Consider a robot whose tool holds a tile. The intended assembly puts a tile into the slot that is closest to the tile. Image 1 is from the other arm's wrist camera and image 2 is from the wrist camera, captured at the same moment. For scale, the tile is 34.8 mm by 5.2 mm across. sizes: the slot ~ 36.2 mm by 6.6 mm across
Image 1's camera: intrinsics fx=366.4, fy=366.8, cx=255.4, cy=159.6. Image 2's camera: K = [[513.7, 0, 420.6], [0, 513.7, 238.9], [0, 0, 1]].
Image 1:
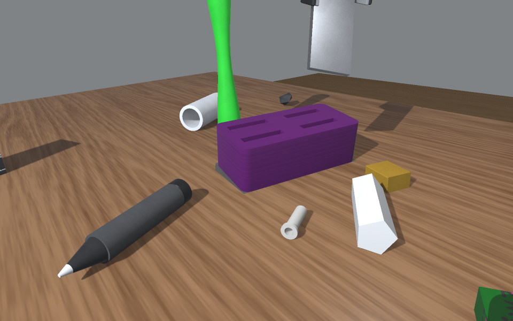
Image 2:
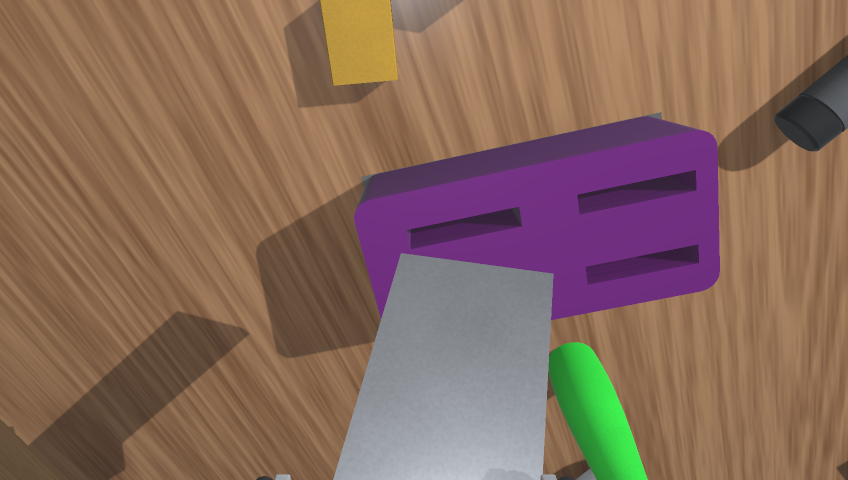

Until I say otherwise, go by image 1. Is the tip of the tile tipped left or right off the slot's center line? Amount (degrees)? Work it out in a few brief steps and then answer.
Tip at (328, 72)
50 mm back along its center line: (332, 9)
If it were straight, that would be at (336, 1)
The difference has a component of 3.0 px left
At about 1.37 px/mm, that's 3.0 / 1.37 = 2.2 mm
Its back end leans asin(2.2 / 50) = 3° that way, so its tip points right
Final answer: 3 degrees right

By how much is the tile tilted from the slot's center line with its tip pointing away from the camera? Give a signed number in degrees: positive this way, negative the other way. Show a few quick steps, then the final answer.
If it were straight, the tile would be seen about 75° from end-on
It's seen about 107° from end-on
Its back end leans 107 - 75 = 32° away from the camera, so its tip points toward the camera
Final answer: -32

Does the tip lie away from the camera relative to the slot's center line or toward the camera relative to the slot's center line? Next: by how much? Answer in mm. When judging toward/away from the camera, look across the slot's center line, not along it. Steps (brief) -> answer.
Image 1: tip at (328, 72), slot at (319, 123)
Image 2: tip at (475, 269), slot at (463, 228)
Let g be the gap along the axis, d the offset away from image 1's camera, and s the offset to the right in image 1
s ≈ 3.4 mm
In image 1 it looks 39.3 mm out along the axis: 0.92 g + 0.38 d = 39.3
In image 2 it looks 0.0 mm across the axis (right is positive): -0.69 d - 0.72 s = 0.0
Solving: g = 44.2 mm, d = -3.5 mm
Final answer: 3.5 mm toward

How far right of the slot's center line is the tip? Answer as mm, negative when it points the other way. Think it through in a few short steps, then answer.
Tip at (328, 72), slot at (319, 123)
Gap along the axis ≈ 44.1 mm
Pushed straight in, it lands at (323, 125)
Its miss has a component of 4.2 px right
Scale that way ≈ 1.22 px/mm
Offset = 4.2 / 1.22 = 3.4 mm
Final answer: 3.4

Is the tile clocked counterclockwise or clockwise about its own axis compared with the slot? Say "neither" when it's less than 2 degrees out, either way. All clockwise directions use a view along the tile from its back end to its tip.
clockwise

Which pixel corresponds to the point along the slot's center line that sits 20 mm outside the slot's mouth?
(321, 100)

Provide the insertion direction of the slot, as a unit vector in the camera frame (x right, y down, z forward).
[-0.01, 0.88, 0.48]

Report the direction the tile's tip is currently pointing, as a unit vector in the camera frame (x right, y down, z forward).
[-0.07, 1.00, -0.06]

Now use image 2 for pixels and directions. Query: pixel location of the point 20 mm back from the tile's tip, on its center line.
(461, 345)

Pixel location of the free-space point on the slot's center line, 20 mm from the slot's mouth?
(470, 251)

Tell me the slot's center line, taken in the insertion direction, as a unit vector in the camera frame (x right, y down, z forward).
[-0.01, -0.34, 0.94]

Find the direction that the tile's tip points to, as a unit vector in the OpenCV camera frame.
[0.20, -0.75, 0.63]

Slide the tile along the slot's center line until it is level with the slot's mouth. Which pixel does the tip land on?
(460, 213)
